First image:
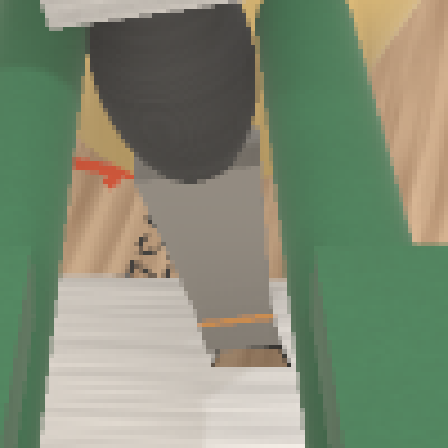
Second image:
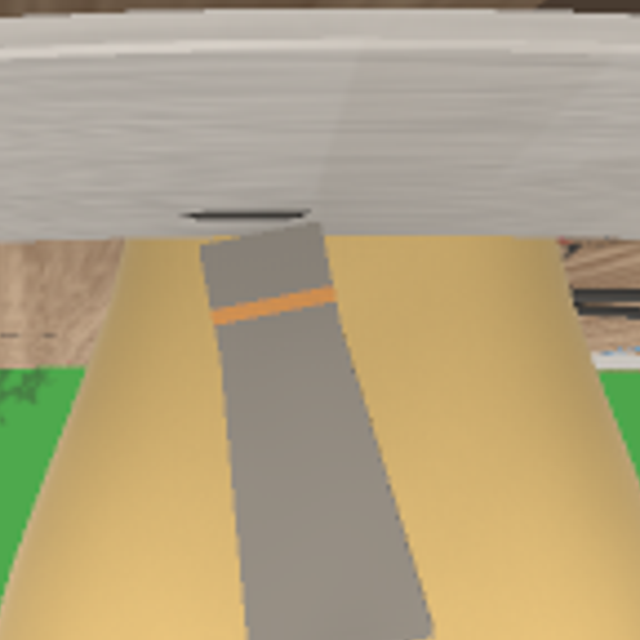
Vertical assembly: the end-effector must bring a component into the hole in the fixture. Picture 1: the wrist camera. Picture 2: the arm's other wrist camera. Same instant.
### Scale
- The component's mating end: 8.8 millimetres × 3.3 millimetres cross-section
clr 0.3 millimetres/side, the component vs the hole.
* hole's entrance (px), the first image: [250, 354]
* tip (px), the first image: [243, 338]
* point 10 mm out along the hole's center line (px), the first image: [253, 301]
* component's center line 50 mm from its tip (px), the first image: [161, 10]
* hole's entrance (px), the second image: [246, 215]
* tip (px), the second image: [260, 234]
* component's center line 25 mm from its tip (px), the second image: [328, 574]
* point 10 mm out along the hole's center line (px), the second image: [246, 355]
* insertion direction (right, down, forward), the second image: [0.00, -0.99, -0.13]
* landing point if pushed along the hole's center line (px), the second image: [260, 218]
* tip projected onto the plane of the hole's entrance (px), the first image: [243, 344]

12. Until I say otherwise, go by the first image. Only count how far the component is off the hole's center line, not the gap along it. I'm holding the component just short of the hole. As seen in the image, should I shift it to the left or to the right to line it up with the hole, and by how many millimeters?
To the right, 1 mm

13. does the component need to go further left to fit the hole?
no

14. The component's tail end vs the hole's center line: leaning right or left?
left

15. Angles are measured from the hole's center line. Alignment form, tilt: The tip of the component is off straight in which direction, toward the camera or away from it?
The tip is off straight by 3° toward the camera.
